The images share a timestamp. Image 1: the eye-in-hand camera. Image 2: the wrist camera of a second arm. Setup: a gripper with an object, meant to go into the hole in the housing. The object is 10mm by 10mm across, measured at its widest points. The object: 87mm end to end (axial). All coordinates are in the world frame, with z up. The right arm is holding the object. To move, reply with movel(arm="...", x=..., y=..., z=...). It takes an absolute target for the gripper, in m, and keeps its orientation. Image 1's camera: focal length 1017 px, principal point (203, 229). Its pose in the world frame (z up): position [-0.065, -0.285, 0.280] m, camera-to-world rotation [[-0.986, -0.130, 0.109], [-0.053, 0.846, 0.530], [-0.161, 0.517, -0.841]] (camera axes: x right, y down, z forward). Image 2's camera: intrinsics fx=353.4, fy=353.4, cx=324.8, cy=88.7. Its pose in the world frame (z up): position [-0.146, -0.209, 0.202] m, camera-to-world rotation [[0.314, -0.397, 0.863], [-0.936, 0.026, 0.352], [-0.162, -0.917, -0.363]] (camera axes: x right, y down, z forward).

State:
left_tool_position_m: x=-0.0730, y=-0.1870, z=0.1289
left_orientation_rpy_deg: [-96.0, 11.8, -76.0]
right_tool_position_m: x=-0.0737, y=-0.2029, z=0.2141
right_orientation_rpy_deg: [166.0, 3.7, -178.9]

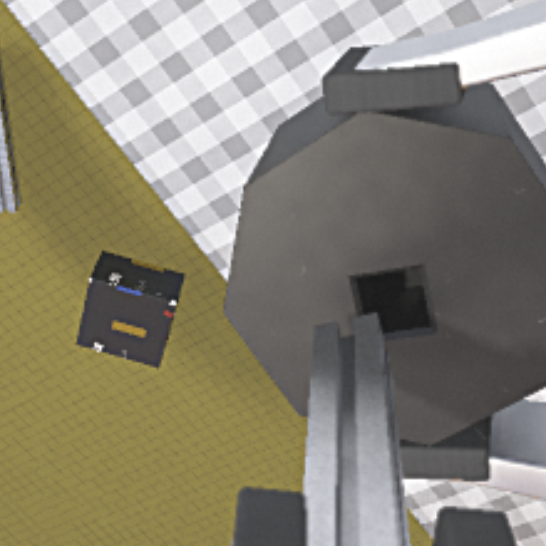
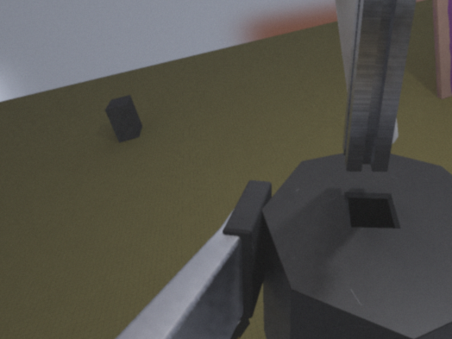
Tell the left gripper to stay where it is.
movel(arm="left", x=-0.0730, y=-0.1870, z=0.1289)
